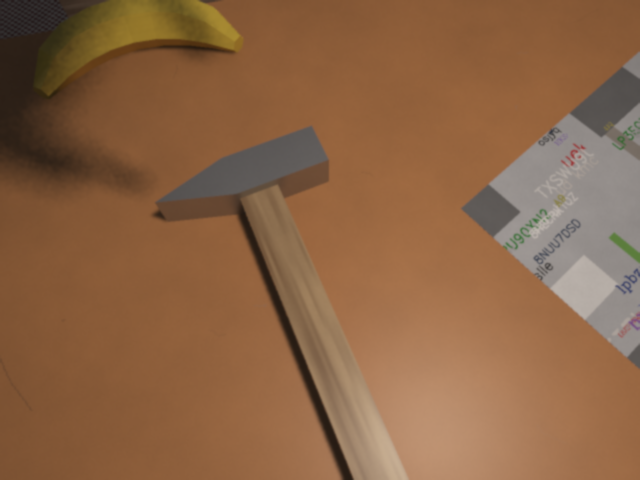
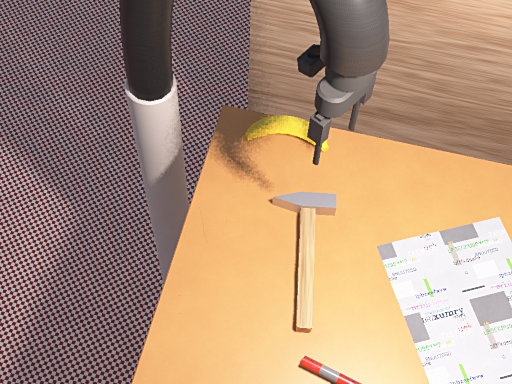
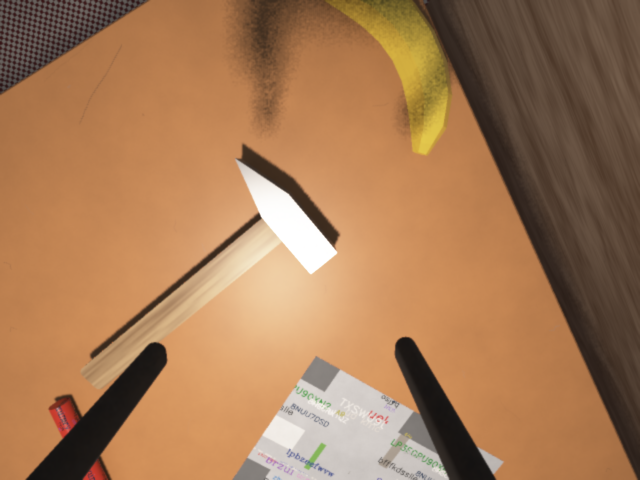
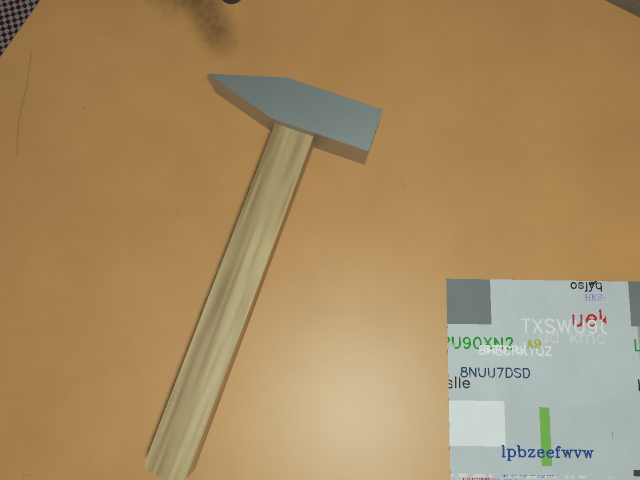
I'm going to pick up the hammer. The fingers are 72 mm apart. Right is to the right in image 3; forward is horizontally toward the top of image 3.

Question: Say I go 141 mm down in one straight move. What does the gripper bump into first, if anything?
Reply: Nothing
